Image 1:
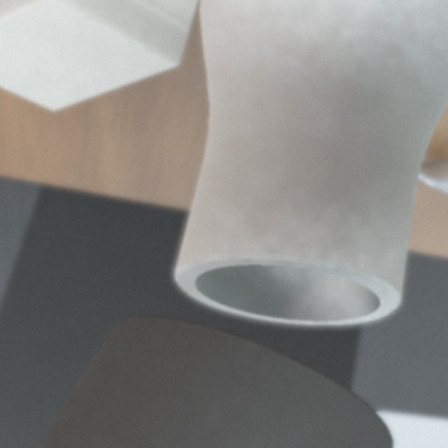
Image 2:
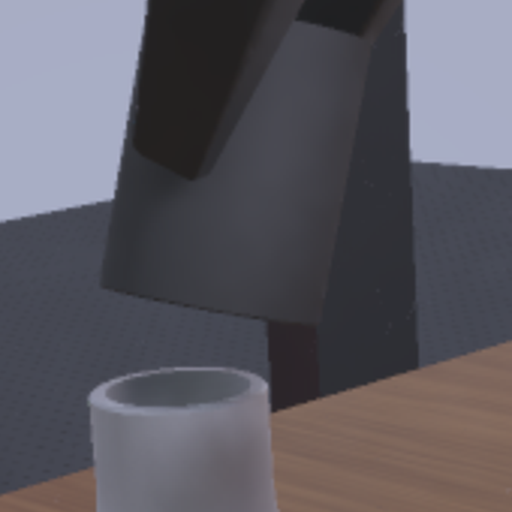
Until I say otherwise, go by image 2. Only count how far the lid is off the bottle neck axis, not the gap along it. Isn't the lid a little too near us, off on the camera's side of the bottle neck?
Yes

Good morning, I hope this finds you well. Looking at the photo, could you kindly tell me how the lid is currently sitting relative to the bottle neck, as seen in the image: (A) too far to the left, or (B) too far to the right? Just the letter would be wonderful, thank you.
B

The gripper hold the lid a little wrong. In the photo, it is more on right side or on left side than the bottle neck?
Right side

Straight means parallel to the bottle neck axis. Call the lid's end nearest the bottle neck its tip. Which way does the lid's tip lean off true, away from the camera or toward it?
Toward

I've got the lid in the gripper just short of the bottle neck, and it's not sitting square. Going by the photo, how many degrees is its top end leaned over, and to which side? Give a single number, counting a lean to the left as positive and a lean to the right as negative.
-14°

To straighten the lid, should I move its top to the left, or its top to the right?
Top to the left

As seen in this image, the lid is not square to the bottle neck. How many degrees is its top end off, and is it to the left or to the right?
14 degrees, to the right
